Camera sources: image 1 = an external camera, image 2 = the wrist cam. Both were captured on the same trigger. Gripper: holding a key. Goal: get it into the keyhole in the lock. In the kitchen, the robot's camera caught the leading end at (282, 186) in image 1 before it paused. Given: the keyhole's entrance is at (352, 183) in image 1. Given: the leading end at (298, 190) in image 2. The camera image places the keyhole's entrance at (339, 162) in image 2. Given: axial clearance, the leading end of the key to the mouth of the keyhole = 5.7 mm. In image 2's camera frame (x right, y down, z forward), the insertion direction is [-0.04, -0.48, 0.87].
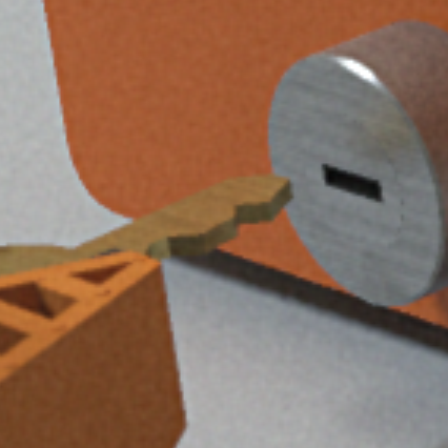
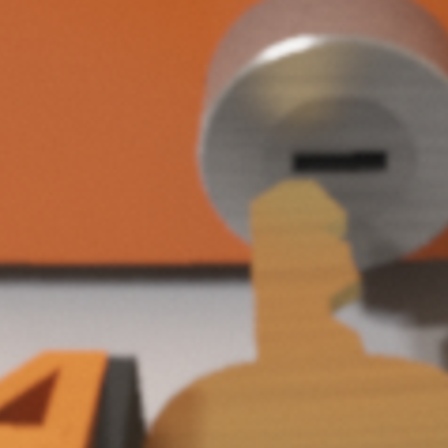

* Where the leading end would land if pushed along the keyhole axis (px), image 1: (327, 168)
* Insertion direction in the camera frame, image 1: [0.66, -0.35, 0.67]
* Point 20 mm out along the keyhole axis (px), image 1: (195, 249)
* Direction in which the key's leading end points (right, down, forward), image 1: [0.62, -0.36, 0.70]
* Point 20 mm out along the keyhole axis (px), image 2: (344, 297)
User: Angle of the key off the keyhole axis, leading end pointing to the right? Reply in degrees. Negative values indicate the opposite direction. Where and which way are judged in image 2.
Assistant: -3
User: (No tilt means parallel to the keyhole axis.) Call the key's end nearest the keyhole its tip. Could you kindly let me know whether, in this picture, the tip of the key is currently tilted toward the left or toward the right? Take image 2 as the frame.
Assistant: The tip is tilted toward the left.
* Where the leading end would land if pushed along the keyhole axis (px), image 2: (298, 155)
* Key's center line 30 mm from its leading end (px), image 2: (319, 427)
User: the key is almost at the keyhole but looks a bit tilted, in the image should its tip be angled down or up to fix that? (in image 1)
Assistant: its tip should be angled down.
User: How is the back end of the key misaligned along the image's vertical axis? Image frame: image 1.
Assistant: Tilted down
